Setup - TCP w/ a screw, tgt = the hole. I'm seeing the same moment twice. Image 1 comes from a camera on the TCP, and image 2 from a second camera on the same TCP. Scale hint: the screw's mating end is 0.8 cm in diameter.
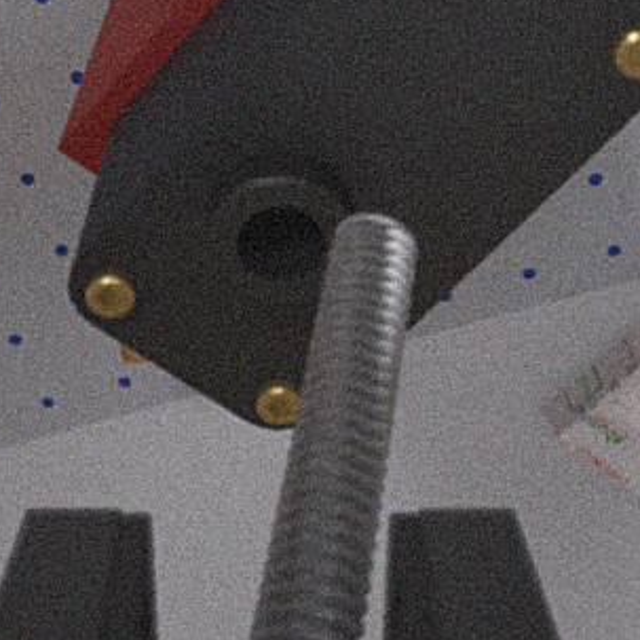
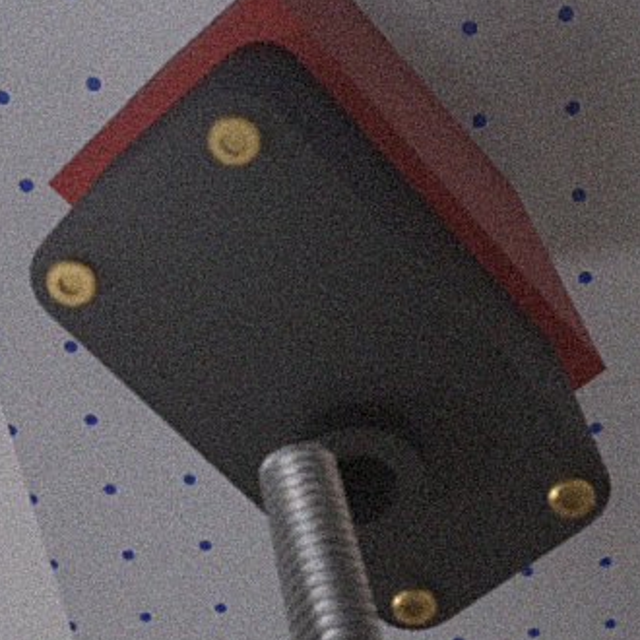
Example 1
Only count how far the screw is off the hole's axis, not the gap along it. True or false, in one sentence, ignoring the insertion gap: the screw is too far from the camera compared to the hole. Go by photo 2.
False, it is not too far from the camera.
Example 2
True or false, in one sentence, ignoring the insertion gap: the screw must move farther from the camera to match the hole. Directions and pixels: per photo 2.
True, it must move farther from the camera.
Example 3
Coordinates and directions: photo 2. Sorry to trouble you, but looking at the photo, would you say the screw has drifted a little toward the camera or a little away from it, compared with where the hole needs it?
toward
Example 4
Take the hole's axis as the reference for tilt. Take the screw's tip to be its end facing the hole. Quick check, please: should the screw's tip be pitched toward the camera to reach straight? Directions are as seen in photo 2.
No
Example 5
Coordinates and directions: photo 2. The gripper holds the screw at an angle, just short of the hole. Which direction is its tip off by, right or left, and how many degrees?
Left, 14 degrees
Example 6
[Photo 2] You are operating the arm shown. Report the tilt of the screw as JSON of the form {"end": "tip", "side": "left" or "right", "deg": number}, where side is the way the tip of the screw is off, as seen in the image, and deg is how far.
{"end": "tip", "side": "left", "deg": 14}
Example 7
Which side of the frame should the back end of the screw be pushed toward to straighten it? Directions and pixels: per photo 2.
Left
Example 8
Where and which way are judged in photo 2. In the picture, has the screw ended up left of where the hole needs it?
Yes
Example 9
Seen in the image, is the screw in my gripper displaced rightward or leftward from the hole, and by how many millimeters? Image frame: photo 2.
Leftward, 7 mm
